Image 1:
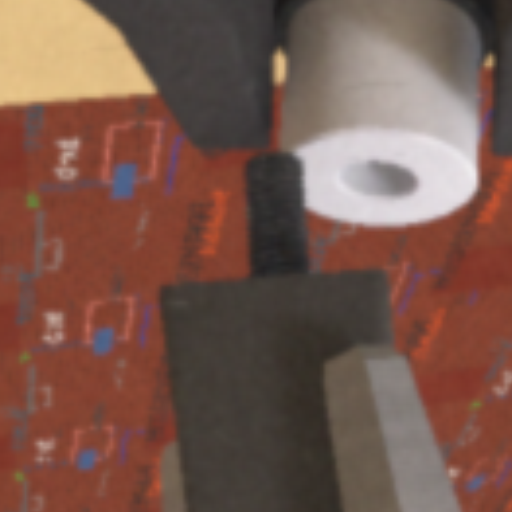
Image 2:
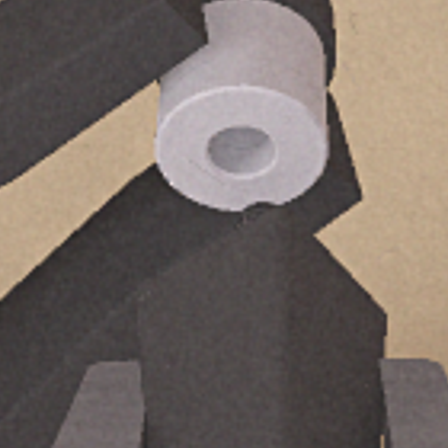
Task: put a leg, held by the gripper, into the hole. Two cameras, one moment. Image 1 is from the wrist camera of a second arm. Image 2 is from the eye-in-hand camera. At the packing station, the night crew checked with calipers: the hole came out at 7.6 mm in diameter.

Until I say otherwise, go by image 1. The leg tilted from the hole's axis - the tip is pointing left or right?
Left
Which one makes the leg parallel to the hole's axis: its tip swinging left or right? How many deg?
7° right
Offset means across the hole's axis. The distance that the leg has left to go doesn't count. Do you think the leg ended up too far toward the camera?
Yes
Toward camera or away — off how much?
3.4 mm toward the camera.
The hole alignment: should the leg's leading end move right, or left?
Right
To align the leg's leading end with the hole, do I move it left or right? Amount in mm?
10.1 mm right
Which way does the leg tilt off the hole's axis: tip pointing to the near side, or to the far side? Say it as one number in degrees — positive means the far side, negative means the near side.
-5
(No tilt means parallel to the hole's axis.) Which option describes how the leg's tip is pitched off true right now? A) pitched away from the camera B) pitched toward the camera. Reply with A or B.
B
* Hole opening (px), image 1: (377, 181)
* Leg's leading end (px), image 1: (273, 162)
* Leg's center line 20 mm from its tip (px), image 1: (285, 361)
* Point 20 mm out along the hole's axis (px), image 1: (367, 370)
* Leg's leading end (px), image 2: (262, 220)
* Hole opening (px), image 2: (241, 153)
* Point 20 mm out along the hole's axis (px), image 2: (238, 286)
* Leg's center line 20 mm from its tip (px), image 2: (263, 336)
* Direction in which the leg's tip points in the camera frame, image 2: [-0.05, -0.55, 0.84]
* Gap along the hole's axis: 0.5 mm
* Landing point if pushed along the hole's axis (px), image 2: (262, 216)
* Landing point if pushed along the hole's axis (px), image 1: (274, 158)
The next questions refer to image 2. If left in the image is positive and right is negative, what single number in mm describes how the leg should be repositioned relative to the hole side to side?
+2.5 mm
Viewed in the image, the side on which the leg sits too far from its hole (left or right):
Right
